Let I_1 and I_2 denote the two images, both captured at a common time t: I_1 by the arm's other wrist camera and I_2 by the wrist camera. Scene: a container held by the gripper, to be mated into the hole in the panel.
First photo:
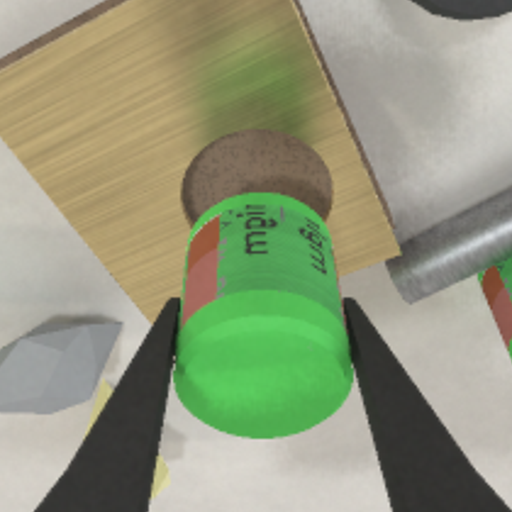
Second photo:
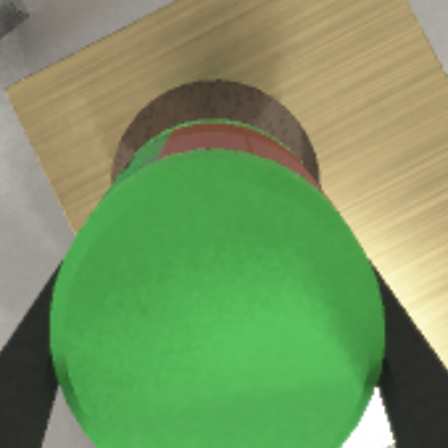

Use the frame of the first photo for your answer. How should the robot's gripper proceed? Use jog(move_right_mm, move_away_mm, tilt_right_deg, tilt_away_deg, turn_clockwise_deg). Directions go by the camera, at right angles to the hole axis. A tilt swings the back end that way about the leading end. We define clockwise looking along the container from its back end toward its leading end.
jog(-0.2, 1.9, 0, 0, 0)
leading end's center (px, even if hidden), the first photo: (259, 250)
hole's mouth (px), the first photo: (256, 198)
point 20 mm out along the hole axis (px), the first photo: (258, 238)
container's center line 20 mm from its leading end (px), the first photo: (260, 300)
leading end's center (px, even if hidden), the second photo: (214, 226)
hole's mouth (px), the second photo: (215, 185)
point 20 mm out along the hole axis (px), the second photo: (215, 206)
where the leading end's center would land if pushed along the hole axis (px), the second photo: (214, 194)
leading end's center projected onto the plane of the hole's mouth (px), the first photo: (257, 193)
